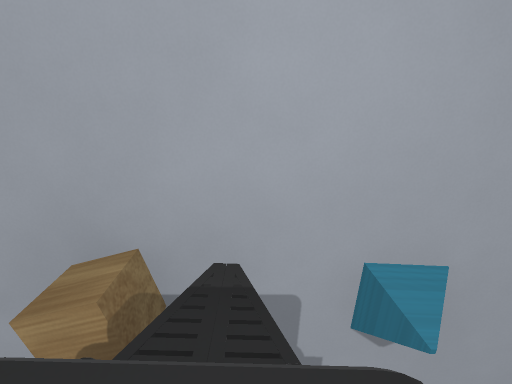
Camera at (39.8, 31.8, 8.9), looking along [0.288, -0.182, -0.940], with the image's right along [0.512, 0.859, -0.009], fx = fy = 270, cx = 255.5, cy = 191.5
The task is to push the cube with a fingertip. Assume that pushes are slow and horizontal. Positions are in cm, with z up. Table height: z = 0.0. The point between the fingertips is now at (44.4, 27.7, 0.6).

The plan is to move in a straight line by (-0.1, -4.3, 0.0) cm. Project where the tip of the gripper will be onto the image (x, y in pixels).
(134, 316)

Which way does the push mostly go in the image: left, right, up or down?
left

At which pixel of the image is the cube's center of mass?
(101, 313)

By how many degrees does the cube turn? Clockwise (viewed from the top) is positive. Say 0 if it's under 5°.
38

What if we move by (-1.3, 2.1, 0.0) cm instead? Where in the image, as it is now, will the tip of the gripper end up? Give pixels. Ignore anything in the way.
(256, 216)
